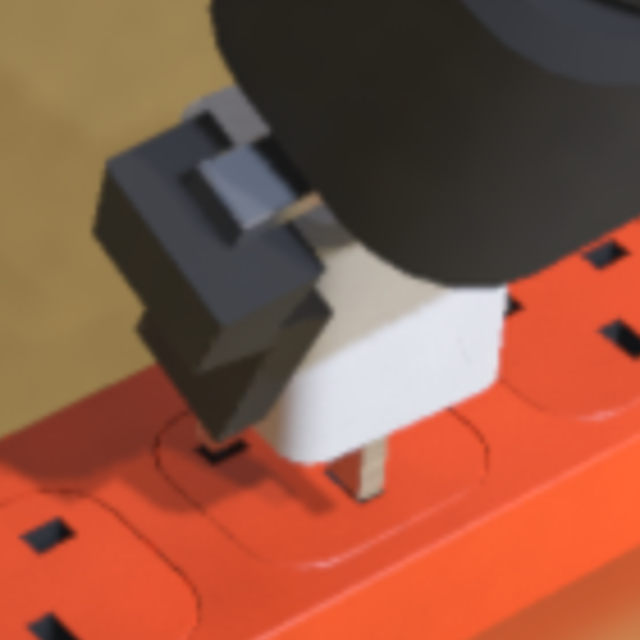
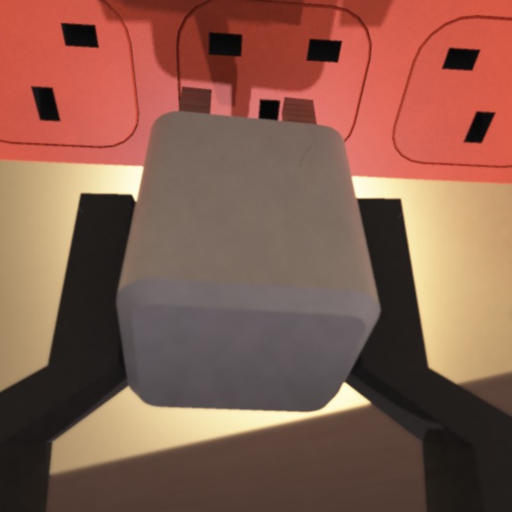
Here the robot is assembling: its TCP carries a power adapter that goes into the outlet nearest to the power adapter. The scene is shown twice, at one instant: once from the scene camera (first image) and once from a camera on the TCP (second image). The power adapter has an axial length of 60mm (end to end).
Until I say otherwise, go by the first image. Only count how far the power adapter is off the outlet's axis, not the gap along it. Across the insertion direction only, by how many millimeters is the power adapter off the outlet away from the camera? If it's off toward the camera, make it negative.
-9.7 mm

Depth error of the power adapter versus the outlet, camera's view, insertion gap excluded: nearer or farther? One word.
nearer

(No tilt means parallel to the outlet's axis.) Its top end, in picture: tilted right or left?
right

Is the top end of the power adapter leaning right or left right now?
Right

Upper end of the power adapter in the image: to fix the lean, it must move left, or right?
left

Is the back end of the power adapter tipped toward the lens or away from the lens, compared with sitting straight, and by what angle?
Toward the lens, 2°

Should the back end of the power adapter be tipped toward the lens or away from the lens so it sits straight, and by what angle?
Away from the lens, 2°

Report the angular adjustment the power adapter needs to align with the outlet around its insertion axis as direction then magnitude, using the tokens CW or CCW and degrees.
CCW 3

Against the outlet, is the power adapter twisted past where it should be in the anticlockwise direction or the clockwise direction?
clockwise
